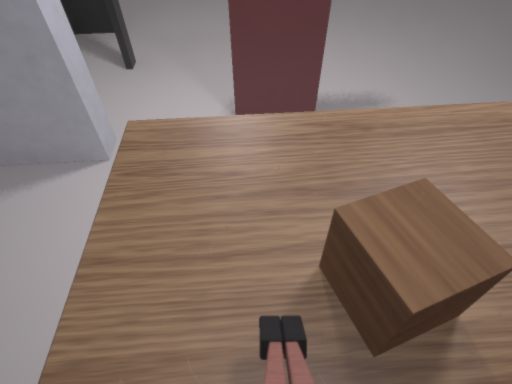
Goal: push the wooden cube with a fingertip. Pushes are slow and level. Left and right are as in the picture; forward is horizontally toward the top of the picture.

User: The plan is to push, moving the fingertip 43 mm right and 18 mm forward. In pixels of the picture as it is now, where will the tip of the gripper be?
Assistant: [366, 287]

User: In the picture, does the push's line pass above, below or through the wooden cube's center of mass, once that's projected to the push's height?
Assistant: Through it

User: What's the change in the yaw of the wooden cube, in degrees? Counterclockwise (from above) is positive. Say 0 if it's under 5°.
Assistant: 0
